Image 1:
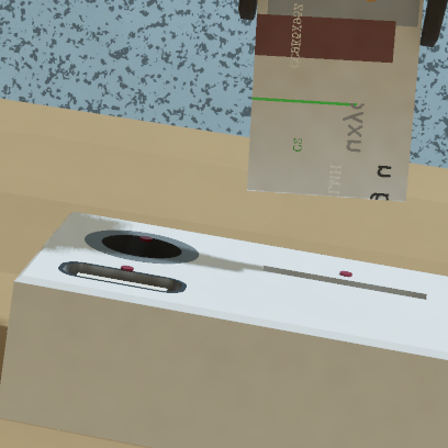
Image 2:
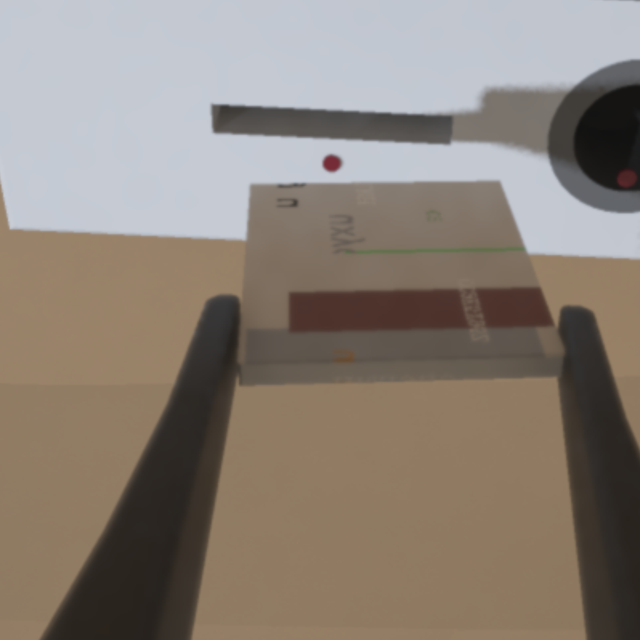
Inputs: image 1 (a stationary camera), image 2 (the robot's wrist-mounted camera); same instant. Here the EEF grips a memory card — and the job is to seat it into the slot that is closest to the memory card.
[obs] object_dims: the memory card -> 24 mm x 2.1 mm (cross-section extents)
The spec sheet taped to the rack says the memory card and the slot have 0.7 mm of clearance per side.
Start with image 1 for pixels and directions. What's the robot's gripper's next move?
Swing the memory card's tail end 5.5 degrees right and 7.0 degrees away from the camera, pivoting on its leading end. Shift the memory card 5 mm right. Then guide it straight in.

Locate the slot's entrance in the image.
[344, 282]

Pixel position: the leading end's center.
[326, 194]

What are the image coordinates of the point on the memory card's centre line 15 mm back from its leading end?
[332, 100]

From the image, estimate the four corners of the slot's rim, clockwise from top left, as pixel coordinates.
[263, 265], [426, 294], [426, 299], [261, 270]

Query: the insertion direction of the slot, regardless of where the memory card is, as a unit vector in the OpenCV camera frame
[-0.11, 0.95, 0.31]

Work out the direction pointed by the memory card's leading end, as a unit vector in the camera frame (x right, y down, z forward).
[0.01, 0.92, 0.40]

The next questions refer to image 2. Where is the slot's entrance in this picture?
[332, 124]

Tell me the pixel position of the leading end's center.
[375, 191]

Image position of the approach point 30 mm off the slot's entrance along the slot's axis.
[309, 291]

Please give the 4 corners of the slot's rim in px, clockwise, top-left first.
[210, 103], [453, 115], [451, 145], [212, 133]

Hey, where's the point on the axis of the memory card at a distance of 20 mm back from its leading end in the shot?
[391, 291]

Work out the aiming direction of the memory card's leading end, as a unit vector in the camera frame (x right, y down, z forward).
[-0.08, -0.53, 0.84]

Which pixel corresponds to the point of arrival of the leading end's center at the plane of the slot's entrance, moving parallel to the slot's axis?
[380, 125]

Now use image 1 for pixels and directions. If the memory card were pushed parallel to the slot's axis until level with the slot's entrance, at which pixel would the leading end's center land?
[311, 276]
